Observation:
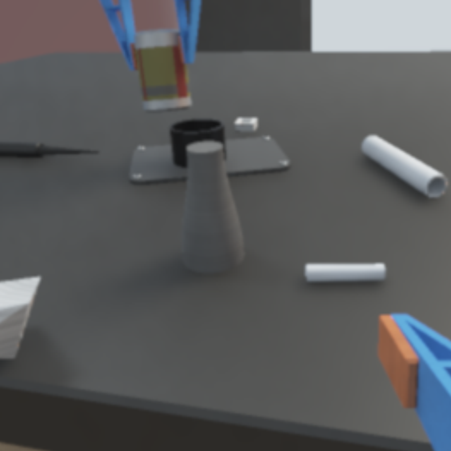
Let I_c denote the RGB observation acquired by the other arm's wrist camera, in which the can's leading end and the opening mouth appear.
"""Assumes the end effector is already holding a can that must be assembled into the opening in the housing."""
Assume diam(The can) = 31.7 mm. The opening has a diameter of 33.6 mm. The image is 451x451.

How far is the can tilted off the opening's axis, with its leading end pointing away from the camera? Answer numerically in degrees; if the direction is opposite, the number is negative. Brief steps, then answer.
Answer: If it were straight, the can would be seen about 77° from end-on
It's seen about 86° from end-on
Its top leans 86 - 77 = 9° further from the camera, so its leading end points nearer to the camera
=> -9
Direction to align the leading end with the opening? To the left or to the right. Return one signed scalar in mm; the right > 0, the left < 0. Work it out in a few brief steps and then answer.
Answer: Leading end at (167, 109), opening at (196, 125)
Gap along the axis ≈ 9.9 mm
Pushed straight in, it lands at (169, 124)
Its miss has a component of 27.2 px to the left
Scale that way ≈ 1.49 px/mm
Offset = 27.2 / 1.49 = 18.3 mm
=> 18.3
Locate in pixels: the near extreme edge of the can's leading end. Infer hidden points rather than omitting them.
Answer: (167, 111)
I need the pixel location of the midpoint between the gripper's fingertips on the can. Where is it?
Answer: (161, 66)
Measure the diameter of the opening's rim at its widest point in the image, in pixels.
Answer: 50 px
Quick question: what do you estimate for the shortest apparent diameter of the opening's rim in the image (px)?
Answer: 13 px
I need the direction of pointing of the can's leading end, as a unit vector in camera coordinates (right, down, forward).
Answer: [0.08, 0.97, 0.23]
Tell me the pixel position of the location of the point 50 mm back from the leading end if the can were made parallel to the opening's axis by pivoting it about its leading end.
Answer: (159, 32)
